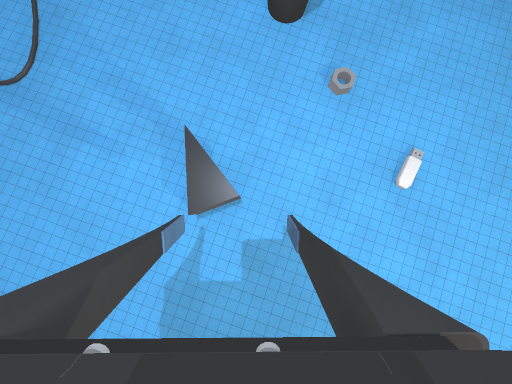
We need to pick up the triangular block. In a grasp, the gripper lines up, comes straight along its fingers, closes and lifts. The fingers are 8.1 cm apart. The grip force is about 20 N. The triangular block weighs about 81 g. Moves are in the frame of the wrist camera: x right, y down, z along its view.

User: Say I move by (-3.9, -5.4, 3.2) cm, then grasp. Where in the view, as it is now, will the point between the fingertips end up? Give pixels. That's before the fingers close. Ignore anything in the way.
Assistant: (198, 160)

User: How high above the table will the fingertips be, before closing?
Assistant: 4.9 cm

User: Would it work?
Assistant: No.

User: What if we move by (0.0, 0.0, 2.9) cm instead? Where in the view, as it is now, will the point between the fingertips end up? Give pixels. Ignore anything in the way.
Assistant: (239, 218)

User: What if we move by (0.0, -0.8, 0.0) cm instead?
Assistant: (236, 212)

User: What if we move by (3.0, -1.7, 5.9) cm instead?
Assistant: (269, 199)

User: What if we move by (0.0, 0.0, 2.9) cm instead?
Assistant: (239, 218)

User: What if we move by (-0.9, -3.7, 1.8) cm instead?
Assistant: (227, 177)

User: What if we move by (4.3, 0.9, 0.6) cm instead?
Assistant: (289, 232)

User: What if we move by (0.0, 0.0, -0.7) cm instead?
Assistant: (235, 224)

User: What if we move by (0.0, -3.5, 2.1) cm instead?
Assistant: (238, 180)
